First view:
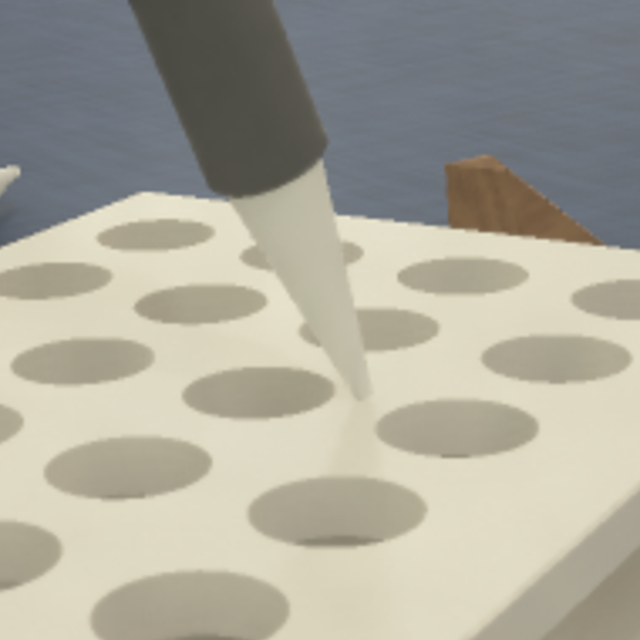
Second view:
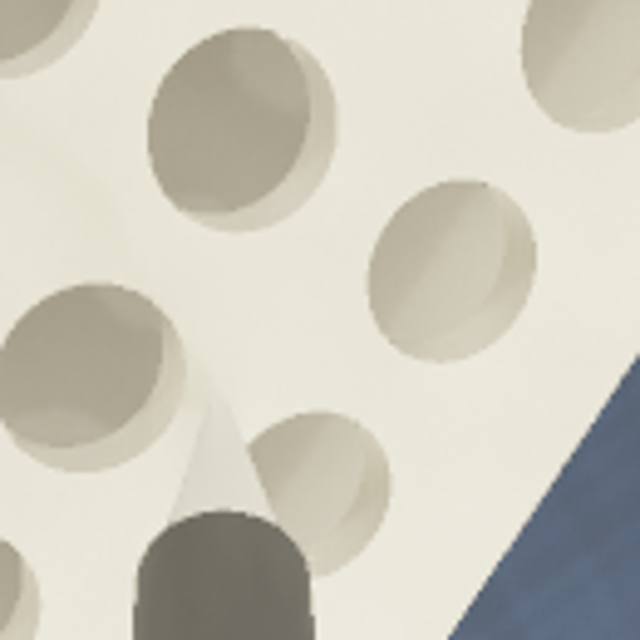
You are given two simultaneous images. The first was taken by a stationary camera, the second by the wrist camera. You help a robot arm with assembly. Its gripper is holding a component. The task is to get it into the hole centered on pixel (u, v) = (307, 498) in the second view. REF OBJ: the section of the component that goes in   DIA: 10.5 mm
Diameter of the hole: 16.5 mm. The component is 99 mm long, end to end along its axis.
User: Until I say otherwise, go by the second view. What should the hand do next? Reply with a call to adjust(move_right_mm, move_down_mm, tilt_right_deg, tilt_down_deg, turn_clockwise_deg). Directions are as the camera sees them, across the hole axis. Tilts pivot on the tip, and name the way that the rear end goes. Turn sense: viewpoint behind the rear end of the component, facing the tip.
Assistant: adjust(8.3, 9.9, 19, -6, 0)
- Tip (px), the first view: (363, 394)
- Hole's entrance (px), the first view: (456, 427)
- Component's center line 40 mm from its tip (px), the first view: (223, 55)
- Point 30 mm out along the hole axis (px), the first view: (452, 135)
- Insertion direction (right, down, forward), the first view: [0.05, 0.95, 0.31]
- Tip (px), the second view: (218, 410)
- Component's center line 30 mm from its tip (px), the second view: (223, 600)
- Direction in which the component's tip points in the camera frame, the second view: [-0.07, -0.55, 0.83]
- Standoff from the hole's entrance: 0.5 mm
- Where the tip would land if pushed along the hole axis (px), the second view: (216, 408)
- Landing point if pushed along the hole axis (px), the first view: (364, 398)
